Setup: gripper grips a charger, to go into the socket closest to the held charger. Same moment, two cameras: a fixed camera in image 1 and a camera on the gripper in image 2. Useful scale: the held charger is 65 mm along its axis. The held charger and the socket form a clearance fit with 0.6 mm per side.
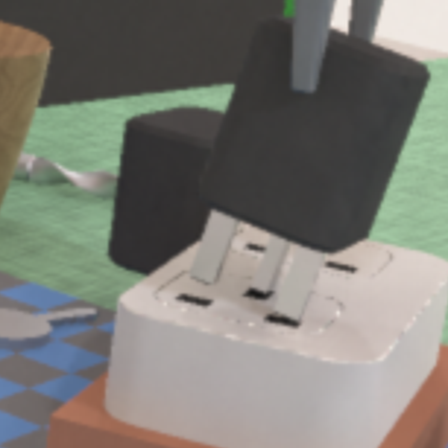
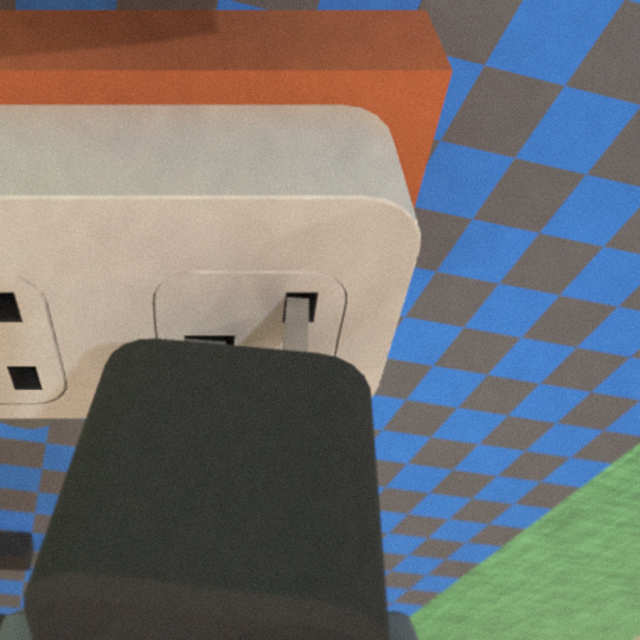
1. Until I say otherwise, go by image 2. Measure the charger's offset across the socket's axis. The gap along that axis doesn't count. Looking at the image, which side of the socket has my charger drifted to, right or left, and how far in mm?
Left, 1 mm

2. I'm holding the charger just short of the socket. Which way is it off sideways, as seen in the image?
Left.

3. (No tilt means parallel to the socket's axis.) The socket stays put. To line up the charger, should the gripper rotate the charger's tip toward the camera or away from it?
Rotate the tip 10° toward the camera.

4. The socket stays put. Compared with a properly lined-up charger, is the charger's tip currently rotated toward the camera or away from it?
The tip is rotated 10° away from the camera.

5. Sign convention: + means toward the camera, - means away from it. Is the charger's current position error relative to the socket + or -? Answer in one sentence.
The error is +.

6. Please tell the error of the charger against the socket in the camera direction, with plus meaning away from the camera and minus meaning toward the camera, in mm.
-1 mm

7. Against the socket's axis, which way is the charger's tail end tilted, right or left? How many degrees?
left, 6 degrees

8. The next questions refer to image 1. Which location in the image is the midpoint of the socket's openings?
(249, 300)

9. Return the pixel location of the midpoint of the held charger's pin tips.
(254, 293)

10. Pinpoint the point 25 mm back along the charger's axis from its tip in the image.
(290, 197)

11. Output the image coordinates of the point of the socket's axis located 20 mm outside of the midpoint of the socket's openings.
(262, 221)

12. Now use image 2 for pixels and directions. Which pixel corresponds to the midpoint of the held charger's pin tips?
(243, 349)

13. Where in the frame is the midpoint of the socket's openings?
(247, 344)

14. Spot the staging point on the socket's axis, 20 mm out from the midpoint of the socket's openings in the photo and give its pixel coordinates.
(251, 430)

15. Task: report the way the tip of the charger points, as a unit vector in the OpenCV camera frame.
[0.12, -0.62, 0.77]

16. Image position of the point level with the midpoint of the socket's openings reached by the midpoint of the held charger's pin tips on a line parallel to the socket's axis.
(243, 343)

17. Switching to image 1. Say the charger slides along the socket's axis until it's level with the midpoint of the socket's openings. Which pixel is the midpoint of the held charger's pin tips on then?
(253, 300)
